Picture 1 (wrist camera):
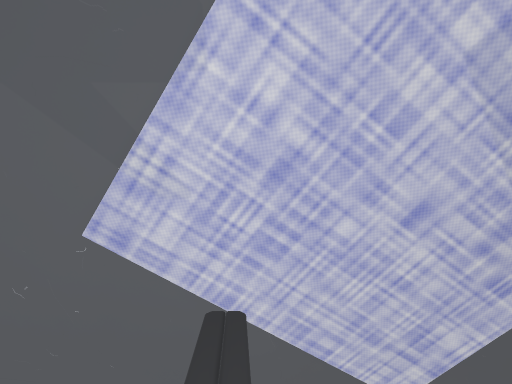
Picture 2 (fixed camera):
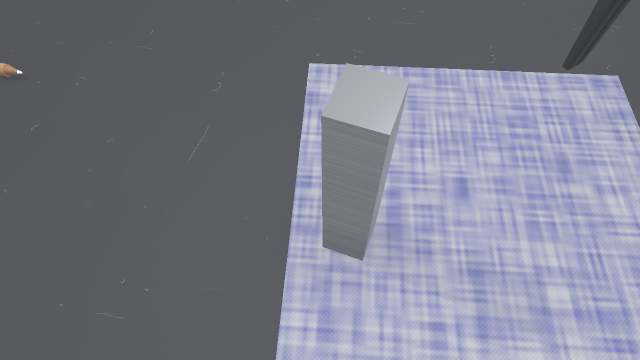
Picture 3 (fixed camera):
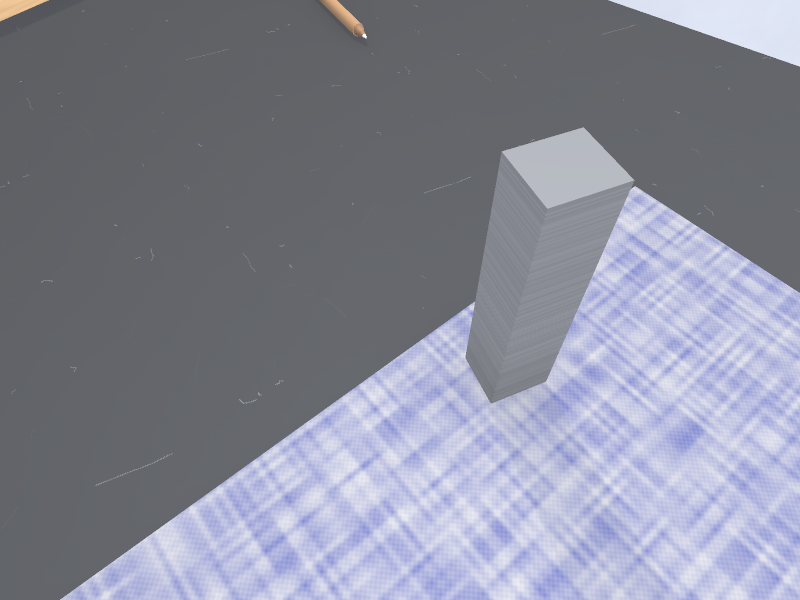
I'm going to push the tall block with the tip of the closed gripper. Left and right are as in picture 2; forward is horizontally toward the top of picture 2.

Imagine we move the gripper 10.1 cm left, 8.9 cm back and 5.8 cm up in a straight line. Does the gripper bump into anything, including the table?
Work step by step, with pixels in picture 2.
Path of the gripper's tip: [571, 64] to [439, 125]
Height above the table: 4.0 cm to 9.9 cm
Nothing is in the way.
Answer: No.
